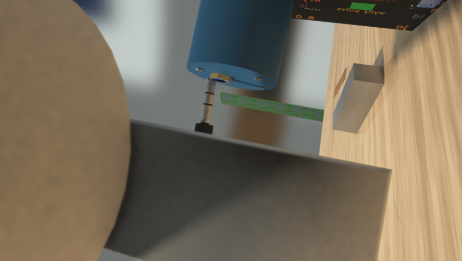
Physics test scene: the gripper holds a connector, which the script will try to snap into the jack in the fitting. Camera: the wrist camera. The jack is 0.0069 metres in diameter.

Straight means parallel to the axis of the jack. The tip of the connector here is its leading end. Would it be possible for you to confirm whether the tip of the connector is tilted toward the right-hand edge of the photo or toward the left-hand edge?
It is tilted toward the left-hand edge.
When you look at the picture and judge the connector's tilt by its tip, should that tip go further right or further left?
The tip should go further right.
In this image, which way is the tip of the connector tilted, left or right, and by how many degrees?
Left, 3 degrees
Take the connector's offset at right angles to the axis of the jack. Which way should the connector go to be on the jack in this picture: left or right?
right
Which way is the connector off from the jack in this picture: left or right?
left
